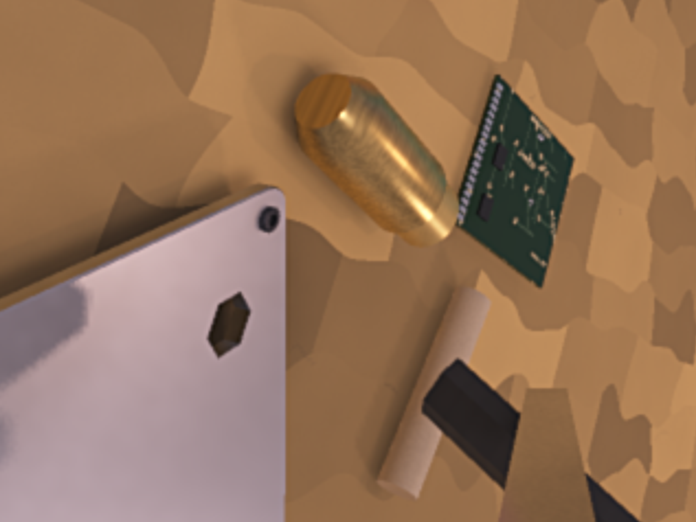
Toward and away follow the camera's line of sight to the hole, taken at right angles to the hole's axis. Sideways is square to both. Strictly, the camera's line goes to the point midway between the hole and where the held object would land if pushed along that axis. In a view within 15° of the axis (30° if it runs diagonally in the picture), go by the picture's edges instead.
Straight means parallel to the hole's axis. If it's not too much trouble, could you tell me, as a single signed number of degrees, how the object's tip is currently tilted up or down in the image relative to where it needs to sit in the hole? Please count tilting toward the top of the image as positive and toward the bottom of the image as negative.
+24°

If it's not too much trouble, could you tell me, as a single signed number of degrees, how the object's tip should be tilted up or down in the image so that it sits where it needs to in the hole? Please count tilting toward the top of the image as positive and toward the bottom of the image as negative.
-24°
